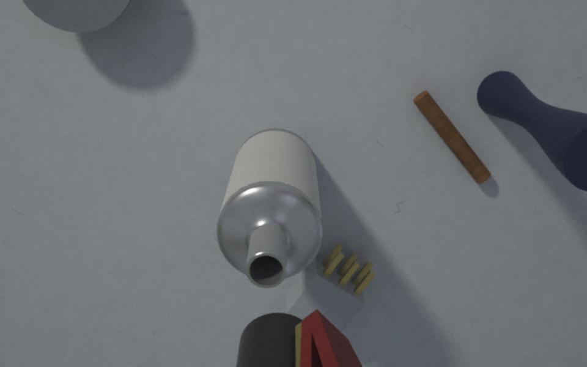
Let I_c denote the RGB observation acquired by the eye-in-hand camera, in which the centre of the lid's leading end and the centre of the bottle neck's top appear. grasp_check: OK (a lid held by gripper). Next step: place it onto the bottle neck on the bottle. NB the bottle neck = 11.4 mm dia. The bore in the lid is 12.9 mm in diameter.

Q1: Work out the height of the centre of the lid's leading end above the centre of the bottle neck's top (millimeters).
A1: 44.4
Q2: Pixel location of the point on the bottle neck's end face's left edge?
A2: [245, 269]
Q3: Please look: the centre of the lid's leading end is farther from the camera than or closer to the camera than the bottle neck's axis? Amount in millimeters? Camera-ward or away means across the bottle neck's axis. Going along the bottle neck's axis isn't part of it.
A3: 8.6 mm closer
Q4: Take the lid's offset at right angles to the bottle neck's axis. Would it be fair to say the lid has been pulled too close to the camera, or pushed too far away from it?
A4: pulled
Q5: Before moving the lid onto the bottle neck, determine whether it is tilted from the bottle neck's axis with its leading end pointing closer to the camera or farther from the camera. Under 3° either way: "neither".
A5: neither
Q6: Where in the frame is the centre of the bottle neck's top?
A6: [266, 270]
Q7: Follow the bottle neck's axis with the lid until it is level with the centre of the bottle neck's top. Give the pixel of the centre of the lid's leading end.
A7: [282, 243]
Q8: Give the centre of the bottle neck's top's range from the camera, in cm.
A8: 16.2 cm
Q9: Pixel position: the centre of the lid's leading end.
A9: [278, 344]
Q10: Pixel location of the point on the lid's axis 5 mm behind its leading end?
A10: [277, 361]
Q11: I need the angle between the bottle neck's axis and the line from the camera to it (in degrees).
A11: 29.5
